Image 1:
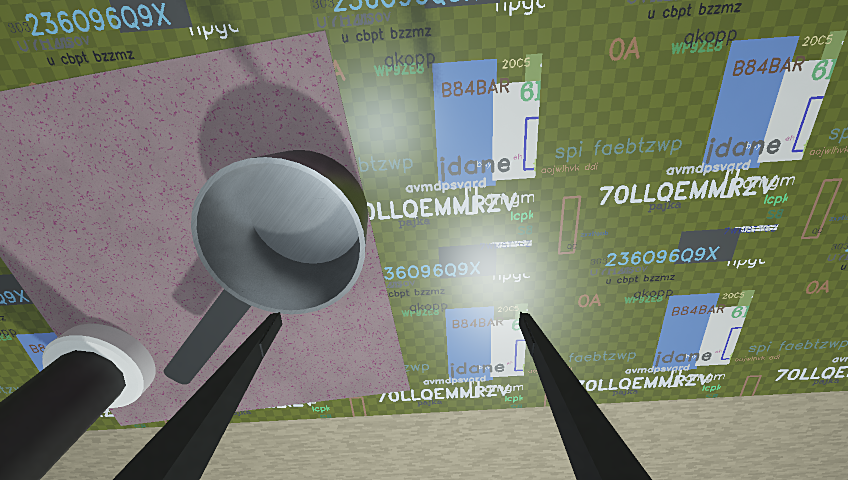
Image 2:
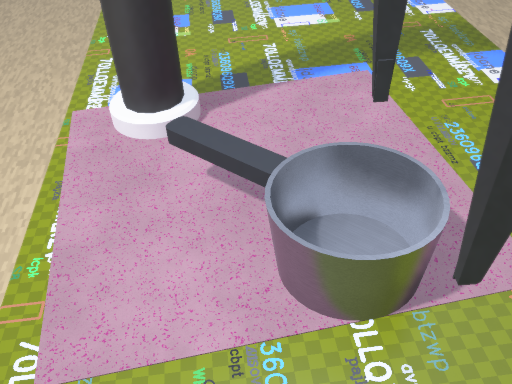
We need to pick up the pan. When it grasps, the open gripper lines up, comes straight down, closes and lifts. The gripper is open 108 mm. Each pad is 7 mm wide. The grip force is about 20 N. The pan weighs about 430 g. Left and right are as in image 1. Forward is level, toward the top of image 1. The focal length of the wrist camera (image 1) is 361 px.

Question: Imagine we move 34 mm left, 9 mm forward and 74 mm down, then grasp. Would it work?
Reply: No.

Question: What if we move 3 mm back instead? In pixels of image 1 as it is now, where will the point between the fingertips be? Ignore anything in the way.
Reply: [400, 323]

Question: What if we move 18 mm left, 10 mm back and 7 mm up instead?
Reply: [359, 345]
